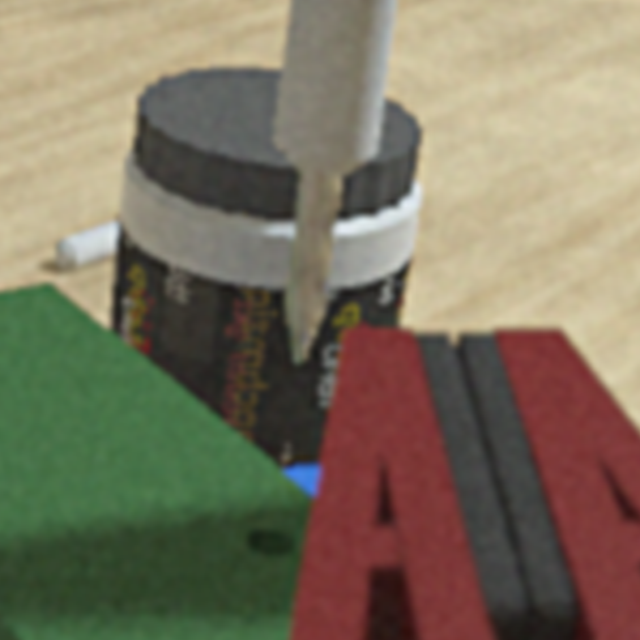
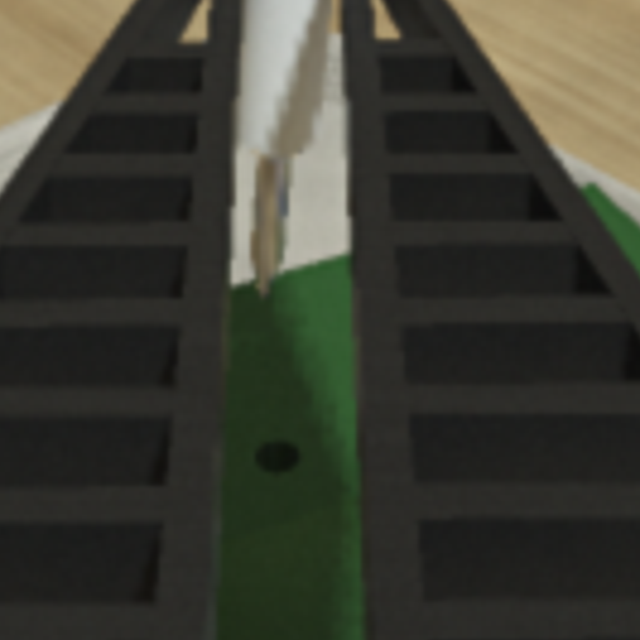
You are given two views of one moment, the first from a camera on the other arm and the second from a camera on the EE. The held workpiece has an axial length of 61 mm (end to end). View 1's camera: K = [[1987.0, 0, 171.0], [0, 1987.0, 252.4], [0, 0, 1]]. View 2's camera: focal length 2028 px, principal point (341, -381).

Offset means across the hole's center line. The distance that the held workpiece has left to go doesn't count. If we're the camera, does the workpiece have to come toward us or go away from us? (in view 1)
away from us

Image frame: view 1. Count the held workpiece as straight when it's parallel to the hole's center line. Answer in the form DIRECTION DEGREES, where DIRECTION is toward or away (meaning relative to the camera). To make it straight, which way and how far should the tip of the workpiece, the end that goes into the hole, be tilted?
away 3.8

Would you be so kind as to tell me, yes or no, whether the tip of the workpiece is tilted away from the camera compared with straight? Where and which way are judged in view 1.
No

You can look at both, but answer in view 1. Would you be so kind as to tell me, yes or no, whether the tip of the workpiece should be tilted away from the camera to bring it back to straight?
Yes
